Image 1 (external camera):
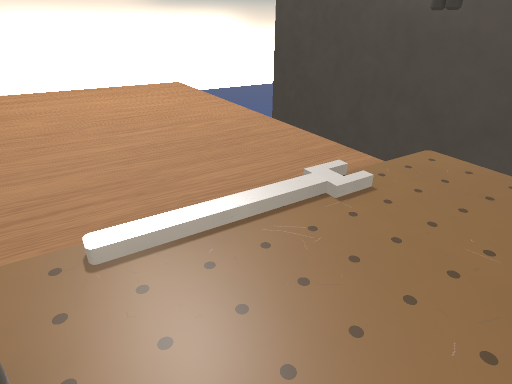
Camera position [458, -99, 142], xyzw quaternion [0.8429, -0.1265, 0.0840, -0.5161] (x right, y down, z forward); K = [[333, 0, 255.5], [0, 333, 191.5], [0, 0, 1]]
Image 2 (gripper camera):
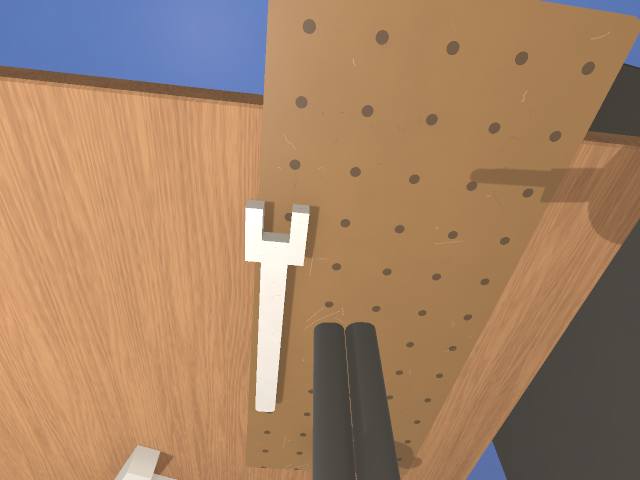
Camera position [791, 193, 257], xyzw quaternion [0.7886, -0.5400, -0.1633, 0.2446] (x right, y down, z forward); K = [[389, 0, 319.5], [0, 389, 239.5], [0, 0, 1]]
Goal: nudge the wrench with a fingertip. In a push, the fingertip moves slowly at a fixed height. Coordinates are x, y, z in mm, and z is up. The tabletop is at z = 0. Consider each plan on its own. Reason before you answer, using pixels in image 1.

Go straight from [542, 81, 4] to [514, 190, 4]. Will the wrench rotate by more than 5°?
Center of mass: [260, 199]
Path: [290, 238] to [220, 181]
Looking along the push, its line passes 12 mm left of the center of mass.
Pushing on the left turns it clockwise.
Answer: Yes

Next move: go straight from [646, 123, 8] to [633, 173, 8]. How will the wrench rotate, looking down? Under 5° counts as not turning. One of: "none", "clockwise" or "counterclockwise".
Center of mass: [260, 199]
Path: [380, 190] to [338, 170]
Looking along the push, its line passes 99 mm right of the center of mass.
Pushing on the right turns it counterclockwise.
Answer: counterclockwise

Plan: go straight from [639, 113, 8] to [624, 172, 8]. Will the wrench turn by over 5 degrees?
Center of mass: [260, 199]
Path: [380, 196] to [331, 172]
Looking along the push, its line passes 90 mm right of the center of mass.
Pushing on the right turns it counterclockwise.
Answer: Yes.
